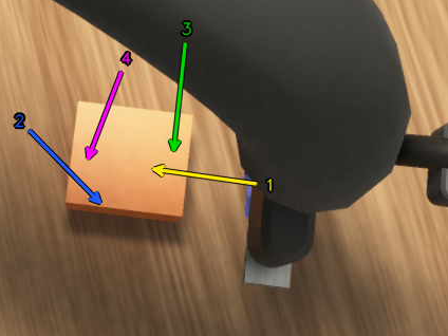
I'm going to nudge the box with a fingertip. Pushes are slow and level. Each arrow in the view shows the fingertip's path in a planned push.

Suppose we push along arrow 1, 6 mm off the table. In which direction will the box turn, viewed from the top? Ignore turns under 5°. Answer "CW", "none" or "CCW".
none
